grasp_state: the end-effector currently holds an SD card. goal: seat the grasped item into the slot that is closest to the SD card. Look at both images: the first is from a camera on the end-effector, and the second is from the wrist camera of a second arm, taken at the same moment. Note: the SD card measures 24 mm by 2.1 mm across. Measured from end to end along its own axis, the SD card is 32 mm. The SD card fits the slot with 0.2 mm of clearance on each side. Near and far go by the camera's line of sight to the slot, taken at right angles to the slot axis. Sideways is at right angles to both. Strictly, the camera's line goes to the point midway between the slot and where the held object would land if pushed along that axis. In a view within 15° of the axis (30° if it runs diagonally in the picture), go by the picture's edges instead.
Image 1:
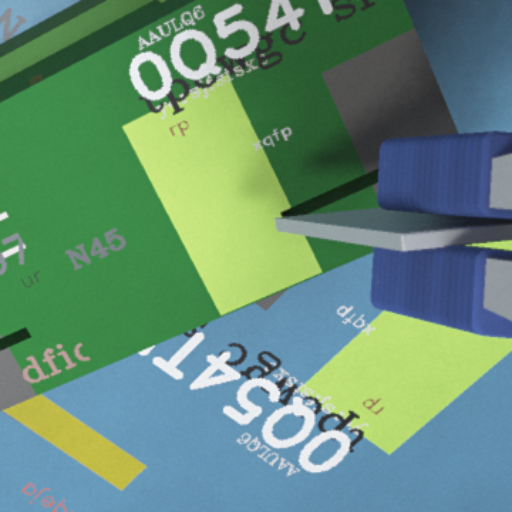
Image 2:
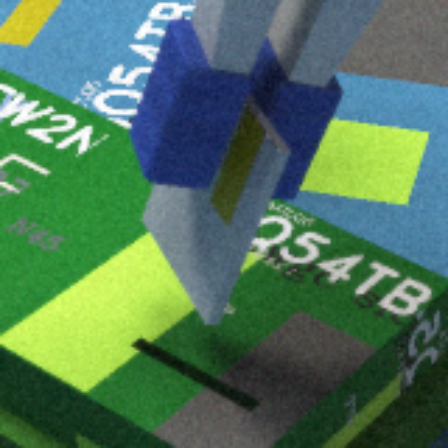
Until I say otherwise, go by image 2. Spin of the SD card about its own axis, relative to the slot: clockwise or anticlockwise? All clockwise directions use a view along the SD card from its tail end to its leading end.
clockwise
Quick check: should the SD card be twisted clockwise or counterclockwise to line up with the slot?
counterclockwise
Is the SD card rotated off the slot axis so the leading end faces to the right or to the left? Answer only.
left
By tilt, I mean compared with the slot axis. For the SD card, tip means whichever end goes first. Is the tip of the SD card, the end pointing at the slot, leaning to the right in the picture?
No
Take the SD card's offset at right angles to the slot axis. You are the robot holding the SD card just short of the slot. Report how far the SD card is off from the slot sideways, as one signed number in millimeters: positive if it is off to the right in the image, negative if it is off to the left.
-1.2 mm
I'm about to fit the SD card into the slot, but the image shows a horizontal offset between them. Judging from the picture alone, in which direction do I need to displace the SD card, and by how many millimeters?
Right, 1.2 mm.
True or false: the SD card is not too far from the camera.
False
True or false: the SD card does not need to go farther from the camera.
True
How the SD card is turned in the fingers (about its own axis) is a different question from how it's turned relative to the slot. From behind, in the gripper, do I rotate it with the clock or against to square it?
with
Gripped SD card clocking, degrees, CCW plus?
+11°
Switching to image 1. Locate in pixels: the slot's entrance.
[349, 188]
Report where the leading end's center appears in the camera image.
[350, 217]
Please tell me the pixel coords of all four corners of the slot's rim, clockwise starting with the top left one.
[279, 212], [417, 150], [422, 162], [285, 224]
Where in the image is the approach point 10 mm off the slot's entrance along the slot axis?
[376, 209]
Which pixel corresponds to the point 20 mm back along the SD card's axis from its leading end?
[434, 225]
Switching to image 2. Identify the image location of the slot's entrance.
[194, 373]
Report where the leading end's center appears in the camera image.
[178, 271]
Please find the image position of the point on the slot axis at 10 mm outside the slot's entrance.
[190, 324]
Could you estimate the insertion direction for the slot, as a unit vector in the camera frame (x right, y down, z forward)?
[-0.05, 0.75, 0.66]
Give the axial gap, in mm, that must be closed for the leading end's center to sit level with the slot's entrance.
15.2 mm
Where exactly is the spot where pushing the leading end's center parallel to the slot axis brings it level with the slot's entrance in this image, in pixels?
[184, 346]
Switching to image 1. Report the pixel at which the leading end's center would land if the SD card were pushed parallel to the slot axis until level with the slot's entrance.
[312, 184]
